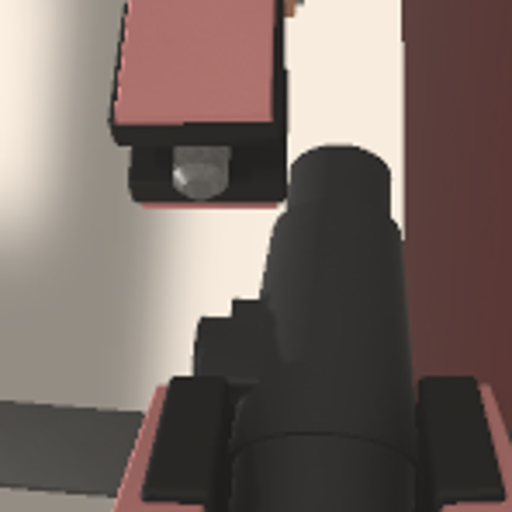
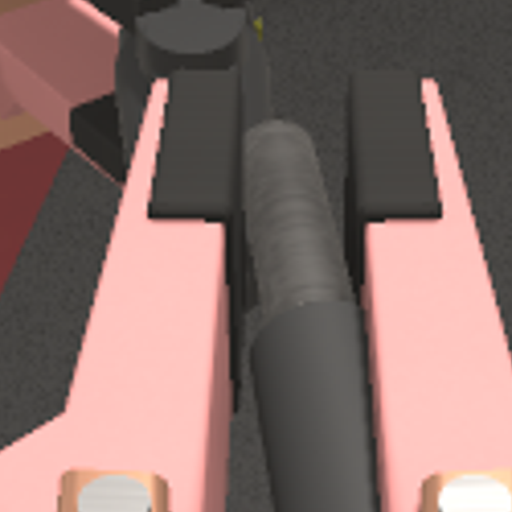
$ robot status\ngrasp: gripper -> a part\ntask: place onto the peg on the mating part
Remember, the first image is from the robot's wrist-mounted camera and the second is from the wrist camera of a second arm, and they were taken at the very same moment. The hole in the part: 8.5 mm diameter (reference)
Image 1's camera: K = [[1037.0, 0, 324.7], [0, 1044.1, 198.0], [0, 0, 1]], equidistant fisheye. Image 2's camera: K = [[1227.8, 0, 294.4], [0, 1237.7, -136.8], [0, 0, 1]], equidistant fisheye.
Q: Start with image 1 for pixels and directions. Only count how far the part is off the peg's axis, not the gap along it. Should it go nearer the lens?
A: No
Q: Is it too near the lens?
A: Yes
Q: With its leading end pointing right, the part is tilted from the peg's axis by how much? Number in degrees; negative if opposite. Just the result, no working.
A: 3
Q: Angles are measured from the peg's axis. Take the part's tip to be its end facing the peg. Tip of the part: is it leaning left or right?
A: Right.
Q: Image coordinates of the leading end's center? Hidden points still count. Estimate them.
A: [340, 175]
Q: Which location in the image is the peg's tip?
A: [198, 189]
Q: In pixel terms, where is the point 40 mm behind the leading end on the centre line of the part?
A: [325, 441]
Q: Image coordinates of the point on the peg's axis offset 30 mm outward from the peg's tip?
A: [184, 370]
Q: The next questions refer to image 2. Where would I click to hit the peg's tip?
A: [272, 144]
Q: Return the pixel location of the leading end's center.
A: [212, 280]
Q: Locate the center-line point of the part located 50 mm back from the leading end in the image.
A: [189, 52]
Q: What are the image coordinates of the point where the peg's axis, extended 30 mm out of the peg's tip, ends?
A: [244, 14]
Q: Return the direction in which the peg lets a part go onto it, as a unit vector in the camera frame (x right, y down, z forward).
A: [0.14, 0.36, -0.92]
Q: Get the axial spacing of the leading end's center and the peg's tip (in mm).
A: 2.9 mm
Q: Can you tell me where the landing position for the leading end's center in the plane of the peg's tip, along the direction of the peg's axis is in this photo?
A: [214, 296]
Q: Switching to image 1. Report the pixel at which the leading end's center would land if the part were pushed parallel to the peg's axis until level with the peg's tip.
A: [340, 159]
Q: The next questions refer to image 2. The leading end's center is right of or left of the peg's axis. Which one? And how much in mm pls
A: Left, 9.3 mm
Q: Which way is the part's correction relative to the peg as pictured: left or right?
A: Right
